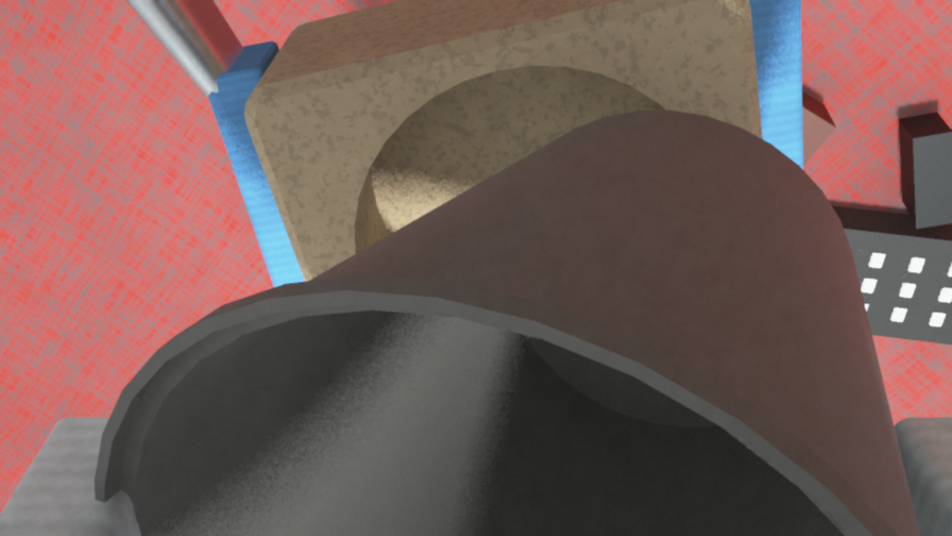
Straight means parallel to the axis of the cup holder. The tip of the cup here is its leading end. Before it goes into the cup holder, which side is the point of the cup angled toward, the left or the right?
It's angled toward the right.
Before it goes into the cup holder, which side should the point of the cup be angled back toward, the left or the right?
It should be angled back toward the left.
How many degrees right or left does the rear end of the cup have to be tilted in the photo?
22° right.
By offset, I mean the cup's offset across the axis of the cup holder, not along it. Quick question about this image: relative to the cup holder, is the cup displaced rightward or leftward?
It's displaced rightward.
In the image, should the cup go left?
Yes
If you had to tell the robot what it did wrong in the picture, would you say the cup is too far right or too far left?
I'd say it's too far right.
